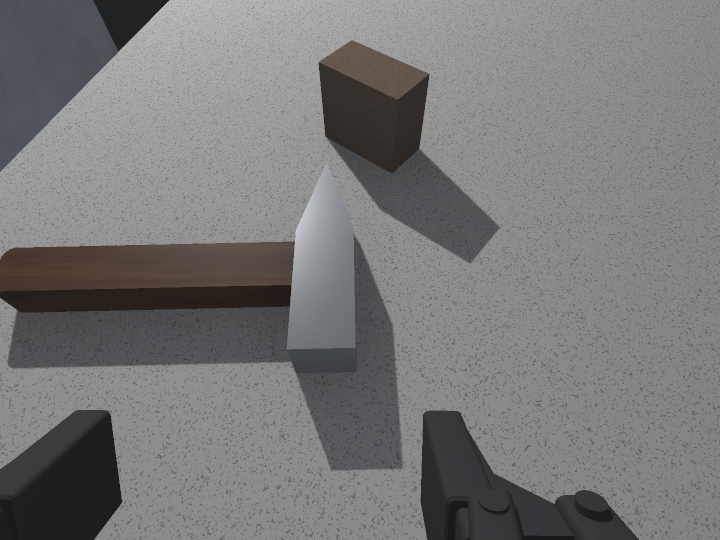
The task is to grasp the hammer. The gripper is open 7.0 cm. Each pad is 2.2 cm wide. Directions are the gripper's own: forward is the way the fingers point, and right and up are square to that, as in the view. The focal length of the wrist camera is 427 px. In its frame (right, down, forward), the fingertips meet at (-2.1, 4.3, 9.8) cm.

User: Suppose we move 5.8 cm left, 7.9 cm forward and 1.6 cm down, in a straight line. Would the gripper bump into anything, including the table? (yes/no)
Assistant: no

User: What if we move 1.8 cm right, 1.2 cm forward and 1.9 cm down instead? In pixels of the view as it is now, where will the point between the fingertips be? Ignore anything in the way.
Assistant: (349, 494)

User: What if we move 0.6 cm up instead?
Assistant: (267, 436)

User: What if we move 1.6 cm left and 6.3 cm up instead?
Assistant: (173, 178)

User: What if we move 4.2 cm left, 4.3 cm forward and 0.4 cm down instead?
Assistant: (172, 387)

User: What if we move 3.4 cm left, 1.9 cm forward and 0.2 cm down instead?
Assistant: (161, 421)

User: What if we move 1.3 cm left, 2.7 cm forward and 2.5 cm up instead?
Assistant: (241, 317)
